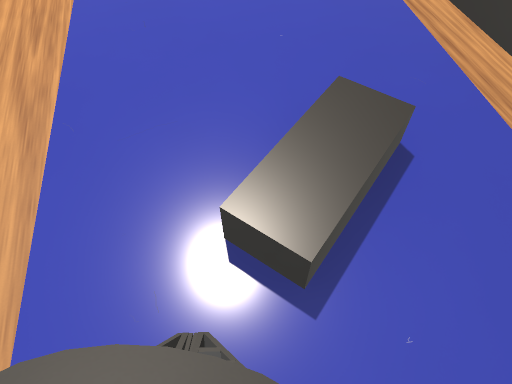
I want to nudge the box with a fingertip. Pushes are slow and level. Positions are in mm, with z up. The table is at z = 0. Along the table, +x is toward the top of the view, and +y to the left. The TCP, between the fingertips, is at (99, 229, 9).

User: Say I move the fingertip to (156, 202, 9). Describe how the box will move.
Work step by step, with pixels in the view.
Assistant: The push goes from (194, 343) to (271, 203).
In the view, it goes mostly up.
The center of mass is at (323, 169). Projected to the push's height, it's at (322, 173).
The push's line passes left of the center of mass.
Pushing up, left of the center of mass, turns it clockwise.
Answer: It slides, and turns clockwise by about 5° (seen from above).

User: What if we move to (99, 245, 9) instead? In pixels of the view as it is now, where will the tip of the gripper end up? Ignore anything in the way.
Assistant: (146, 343)

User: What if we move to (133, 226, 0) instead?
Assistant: (212, 261)

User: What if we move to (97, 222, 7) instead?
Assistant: (216, 350)
